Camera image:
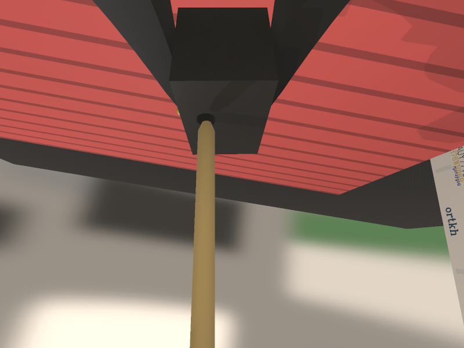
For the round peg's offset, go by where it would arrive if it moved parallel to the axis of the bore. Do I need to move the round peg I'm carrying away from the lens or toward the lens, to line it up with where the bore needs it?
I need to move it away from the lens.
